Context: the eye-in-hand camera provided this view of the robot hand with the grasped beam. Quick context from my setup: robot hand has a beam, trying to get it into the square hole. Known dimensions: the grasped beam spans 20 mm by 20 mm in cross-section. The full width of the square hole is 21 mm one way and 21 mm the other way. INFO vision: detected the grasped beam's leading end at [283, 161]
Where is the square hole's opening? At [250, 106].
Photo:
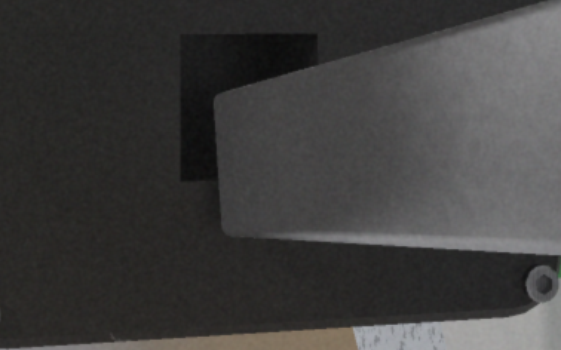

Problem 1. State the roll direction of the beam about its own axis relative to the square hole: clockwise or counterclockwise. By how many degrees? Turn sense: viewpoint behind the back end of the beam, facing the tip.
1° counterclockwise
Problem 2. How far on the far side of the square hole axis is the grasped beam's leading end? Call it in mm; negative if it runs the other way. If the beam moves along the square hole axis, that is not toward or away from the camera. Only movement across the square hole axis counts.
6.0
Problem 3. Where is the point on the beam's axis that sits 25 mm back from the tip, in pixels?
[363, 152]
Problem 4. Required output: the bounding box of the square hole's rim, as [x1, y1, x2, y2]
[180, 33, 318, 181]
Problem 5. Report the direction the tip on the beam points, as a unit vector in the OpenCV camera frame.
[-0.26, 0.20, 0.94]
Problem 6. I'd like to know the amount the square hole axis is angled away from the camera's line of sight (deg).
20
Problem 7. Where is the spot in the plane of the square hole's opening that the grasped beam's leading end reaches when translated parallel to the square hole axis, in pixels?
[277, 159]
